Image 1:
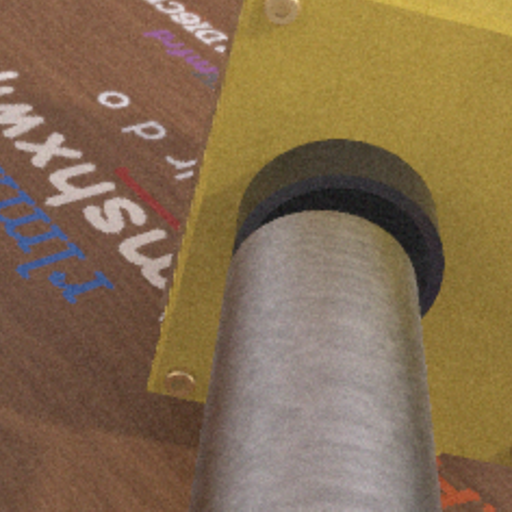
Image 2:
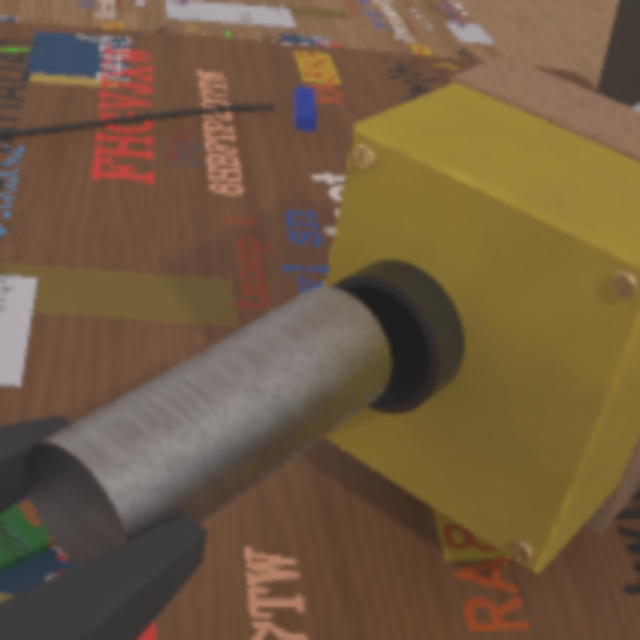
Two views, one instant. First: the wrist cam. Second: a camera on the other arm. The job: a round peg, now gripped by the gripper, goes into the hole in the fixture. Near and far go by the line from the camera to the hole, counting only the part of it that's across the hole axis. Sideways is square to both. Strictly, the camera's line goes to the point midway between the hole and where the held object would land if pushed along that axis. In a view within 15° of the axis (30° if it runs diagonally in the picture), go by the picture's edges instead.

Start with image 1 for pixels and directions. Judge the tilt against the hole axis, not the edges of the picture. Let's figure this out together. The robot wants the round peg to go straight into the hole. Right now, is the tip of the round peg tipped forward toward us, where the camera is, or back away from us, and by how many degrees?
Forward toward us, 2 degrees.

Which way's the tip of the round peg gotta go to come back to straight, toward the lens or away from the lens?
Away

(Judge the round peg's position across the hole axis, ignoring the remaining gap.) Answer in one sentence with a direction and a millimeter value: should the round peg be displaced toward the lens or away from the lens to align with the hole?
It should be displaced 3.6 mm away from the lens.

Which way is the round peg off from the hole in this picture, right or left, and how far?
Left, 2.6 mm

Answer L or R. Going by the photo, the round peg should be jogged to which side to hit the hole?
R

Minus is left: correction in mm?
2.6 mm
